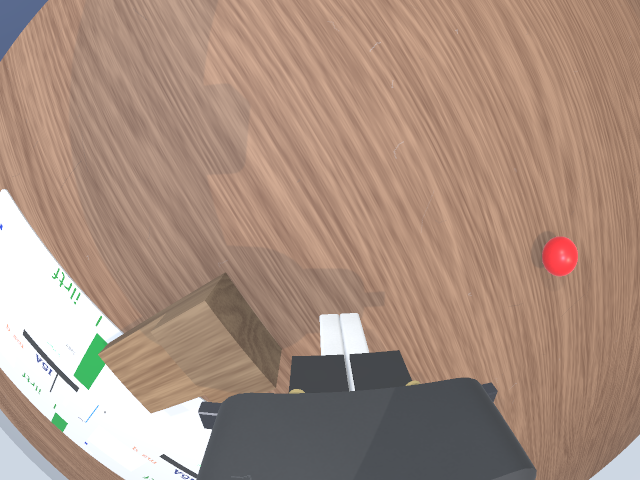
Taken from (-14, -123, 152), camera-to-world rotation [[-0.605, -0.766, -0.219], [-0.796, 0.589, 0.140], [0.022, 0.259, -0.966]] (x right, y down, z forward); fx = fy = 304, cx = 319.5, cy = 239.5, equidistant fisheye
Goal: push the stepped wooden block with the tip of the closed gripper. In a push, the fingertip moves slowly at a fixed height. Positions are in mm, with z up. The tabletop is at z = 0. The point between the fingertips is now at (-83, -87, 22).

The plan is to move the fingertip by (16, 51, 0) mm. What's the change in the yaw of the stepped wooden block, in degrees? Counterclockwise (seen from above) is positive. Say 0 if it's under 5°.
0

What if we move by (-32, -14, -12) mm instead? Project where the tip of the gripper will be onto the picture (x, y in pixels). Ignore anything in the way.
(390, 334)

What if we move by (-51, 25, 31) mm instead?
(361, 440)
